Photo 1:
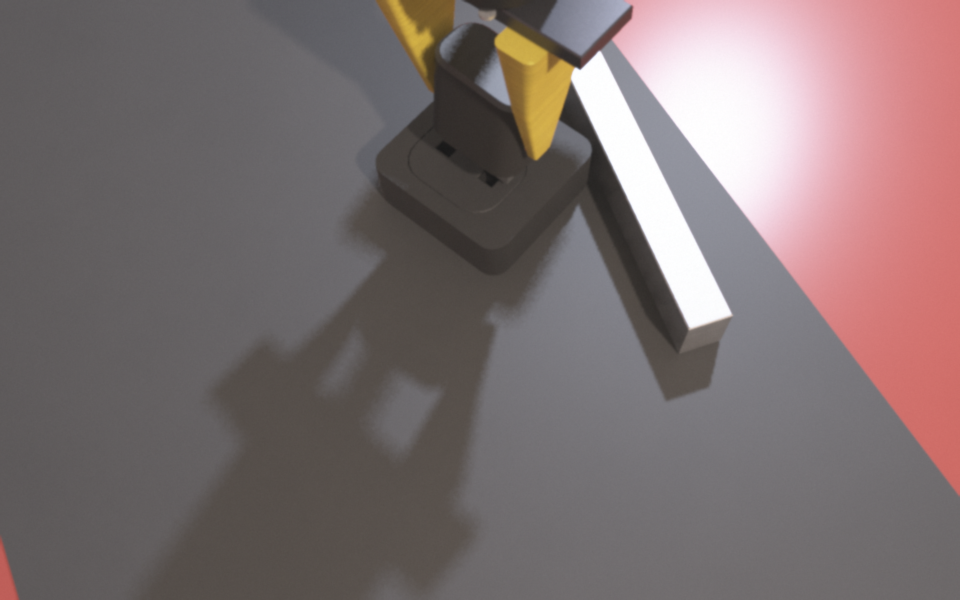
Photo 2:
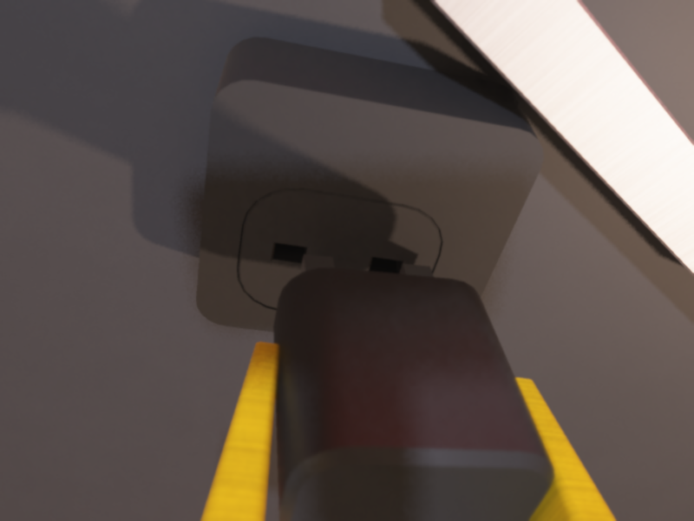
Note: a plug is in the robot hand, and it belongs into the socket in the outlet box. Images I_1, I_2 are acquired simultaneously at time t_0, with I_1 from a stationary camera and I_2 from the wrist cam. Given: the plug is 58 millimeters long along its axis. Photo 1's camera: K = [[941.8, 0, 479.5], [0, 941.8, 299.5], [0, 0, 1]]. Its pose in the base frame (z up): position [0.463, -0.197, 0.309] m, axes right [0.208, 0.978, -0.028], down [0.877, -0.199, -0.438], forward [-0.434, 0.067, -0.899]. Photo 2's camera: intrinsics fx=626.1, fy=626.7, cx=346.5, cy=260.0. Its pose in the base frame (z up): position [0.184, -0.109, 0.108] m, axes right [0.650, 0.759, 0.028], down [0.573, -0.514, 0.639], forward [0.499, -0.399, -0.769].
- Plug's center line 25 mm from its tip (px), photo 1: (486, 122)
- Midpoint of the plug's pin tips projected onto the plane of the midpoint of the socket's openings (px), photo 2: (365, 255)
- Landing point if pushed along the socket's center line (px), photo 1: (482, 166)
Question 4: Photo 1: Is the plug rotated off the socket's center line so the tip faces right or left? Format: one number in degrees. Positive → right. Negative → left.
-5
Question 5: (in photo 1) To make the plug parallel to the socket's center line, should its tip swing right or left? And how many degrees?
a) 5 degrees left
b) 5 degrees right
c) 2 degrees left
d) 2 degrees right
b
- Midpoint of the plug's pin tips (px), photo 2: (365, 266)
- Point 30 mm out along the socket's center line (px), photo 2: (341, 363)
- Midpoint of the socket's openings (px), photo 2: (338, 261)
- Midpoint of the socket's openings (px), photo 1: (467, 162)
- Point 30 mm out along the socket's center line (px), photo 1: (463, 116)
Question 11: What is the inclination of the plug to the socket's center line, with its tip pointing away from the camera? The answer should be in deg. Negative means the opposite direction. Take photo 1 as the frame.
1
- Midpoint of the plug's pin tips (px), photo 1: (482, 160)
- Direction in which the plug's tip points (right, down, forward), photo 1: [-0.07, 0.43, 0.90]
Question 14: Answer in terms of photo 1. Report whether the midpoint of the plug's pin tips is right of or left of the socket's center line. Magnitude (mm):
6 mm right
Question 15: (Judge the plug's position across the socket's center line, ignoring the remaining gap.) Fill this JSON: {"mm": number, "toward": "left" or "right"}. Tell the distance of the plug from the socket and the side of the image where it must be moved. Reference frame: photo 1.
{"mm": 6, "toward": "left"}
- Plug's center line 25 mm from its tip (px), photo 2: (384, 348)
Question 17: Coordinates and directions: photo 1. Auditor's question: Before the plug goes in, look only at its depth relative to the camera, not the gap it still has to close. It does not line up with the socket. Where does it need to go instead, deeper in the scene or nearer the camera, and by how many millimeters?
Deeper in the scene, 2 mm
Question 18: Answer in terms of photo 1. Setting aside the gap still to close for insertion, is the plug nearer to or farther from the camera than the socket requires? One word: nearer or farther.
nearer
